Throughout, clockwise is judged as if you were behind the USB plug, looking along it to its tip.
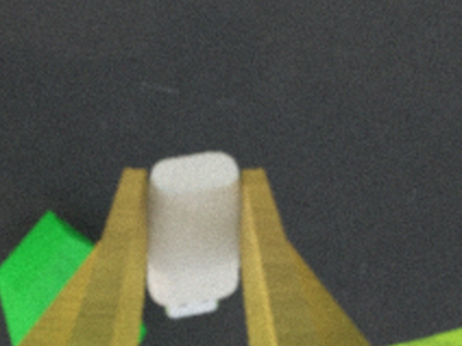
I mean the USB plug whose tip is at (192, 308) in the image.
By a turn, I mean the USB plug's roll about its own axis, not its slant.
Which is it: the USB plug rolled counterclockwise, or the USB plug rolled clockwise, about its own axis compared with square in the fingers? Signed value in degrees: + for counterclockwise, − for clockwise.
14
